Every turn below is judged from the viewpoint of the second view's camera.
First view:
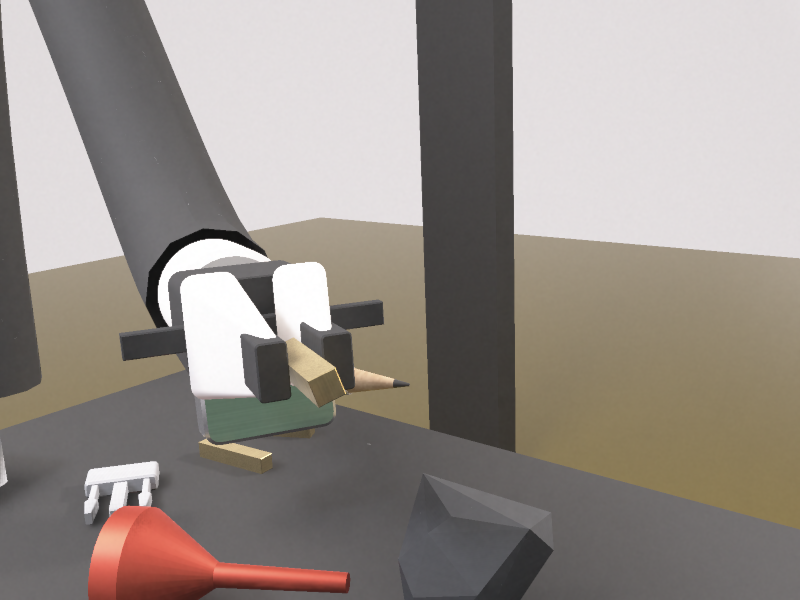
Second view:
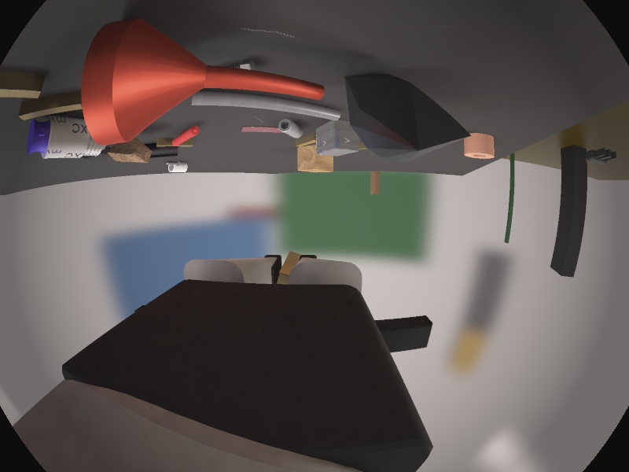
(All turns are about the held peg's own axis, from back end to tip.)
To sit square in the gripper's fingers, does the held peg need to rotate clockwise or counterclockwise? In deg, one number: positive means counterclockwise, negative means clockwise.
18

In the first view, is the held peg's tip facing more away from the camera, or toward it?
Toward

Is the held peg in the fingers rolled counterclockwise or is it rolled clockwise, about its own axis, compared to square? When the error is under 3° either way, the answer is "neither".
Clockwise
